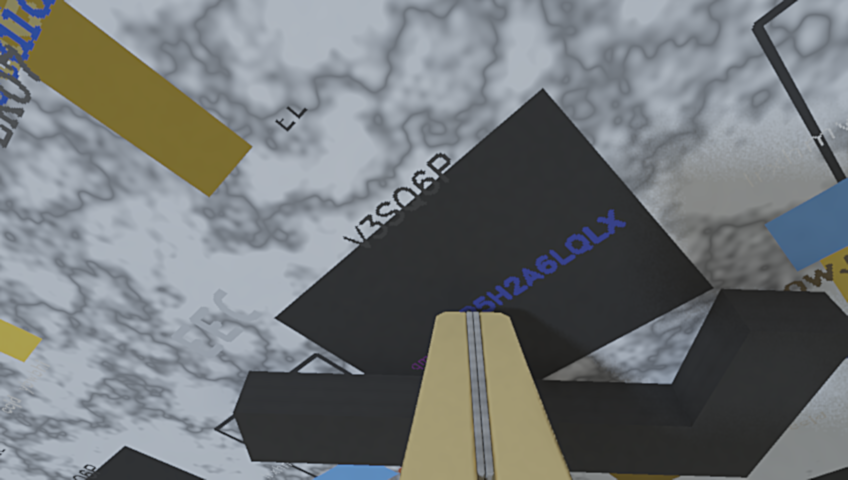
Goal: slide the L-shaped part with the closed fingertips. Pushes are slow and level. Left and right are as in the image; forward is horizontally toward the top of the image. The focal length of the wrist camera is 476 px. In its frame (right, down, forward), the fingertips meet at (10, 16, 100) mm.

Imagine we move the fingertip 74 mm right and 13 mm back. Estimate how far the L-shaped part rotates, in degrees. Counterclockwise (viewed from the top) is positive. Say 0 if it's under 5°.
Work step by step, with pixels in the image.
The push goes from (472, 318) to (801, 363).
In the image, it goes mostly right.
The center of mass is at (545, 413).
The push's line passes above the center of mass.
Pushing right, above the center of mass, turns it clockwise.
Answer: -15

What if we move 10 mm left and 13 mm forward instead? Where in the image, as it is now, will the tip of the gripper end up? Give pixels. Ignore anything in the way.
(424, 271)

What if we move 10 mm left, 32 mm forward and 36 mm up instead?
(415, 348)

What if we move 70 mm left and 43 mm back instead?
(198, 427)

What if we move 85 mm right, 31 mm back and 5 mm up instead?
(824, 432)
